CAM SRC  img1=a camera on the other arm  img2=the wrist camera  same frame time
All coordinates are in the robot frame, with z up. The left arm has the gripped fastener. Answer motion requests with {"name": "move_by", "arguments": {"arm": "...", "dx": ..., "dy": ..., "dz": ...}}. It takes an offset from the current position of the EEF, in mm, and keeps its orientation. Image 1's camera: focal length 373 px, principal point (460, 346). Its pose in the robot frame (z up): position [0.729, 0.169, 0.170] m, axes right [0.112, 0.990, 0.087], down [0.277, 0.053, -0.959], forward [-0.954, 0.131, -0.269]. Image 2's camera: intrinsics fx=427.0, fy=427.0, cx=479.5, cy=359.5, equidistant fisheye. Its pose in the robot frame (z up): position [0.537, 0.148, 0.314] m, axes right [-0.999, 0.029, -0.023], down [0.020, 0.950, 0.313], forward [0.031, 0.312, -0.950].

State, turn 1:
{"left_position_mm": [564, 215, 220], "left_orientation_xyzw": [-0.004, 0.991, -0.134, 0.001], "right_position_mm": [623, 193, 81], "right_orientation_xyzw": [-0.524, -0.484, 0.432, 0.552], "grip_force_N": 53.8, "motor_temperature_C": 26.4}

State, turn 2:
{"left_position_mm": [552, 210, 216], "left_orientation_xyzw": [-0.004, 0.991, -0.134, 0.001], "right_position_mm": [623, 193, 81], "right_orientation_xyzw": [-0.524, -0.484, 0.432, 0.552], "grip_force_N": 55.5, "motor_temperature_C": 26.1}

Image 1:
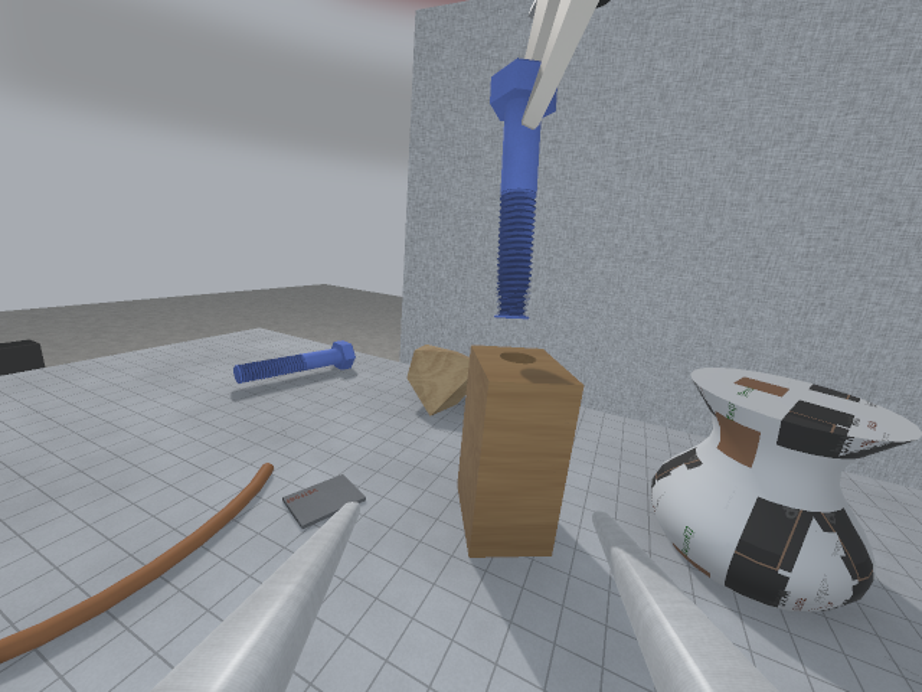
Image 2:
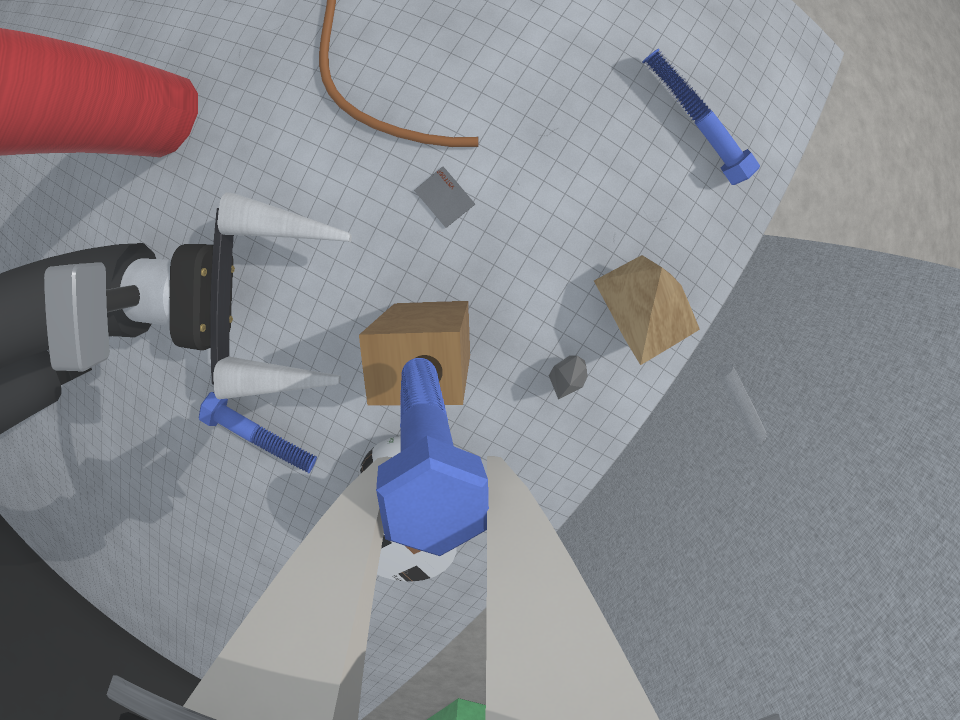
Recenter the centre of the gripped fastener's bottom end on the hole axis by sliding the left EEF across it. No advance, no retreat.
{"name": "move_by", "arguments": {"arm": "left", "dx": 0, "dy": 5, "dz": 0}}
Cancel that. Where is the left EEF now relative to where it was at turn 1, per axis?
[-12, -5, -4]
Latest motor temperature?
26.1 C
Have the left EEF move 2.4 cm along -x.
{"name": "move_by", "arguments": {"arm": "left", "dx": -24, "dy": 0, "dz": 0}}
